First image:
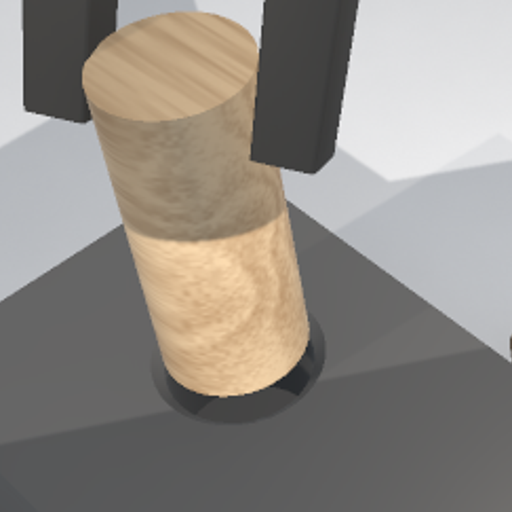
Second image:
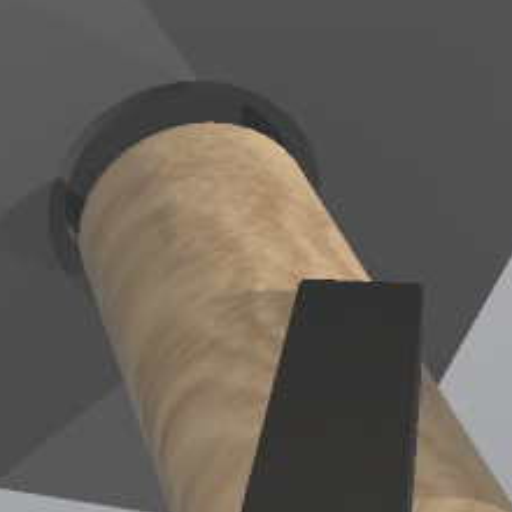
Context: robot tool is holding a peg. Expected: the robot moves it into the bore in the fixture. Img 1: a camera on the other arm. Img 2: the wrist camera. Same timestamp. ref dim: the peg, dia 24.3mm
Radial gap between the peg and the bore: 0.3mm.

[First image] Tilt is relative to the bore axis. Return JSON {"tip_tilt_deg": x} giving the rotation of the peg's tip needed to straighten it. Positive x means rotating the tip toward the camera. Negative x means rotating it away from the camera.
{"tip_tilt_deg": -2}

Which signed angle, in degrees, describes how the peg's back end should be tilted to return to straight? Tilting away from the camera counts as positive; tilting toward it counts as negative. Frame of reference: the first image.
-2°

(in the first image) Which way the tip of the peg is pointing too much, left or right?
It points too much to the right.

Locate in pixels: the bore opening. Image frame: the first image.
(238, 354)

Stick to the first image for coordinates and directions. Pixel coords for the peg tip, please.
(235, 337)

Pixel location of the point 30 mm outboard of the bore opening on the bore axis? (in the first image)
(218, 228)

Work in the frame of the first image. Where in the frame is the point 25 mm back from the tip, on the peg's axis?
(210, 230)

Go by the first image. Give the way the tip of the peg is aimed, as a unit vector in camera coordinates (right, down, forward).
[0.04, 0.74, 0.67]

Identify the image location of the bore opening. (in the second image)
(189, 208)

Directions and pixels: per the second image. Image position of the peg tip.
(198, 227)

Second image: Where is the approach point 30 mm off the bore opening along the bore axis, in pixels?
(269, 358)

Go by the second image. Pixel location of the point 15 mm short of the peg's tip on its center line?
(237, 306)

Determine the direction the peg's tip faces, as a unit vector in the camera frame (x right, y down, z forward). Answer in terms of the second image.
[-0.41, -0.54, 0.74]

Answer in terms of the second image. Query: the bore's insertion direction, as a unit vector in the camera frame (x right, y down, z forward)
[-0.42, -0.49, 0.77]

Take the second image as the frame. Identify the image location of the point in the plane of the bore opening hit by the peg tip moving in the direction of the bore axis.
(189, 209)

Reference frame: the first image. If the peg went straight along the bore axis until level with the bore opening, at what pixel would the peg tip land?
(238, 354)
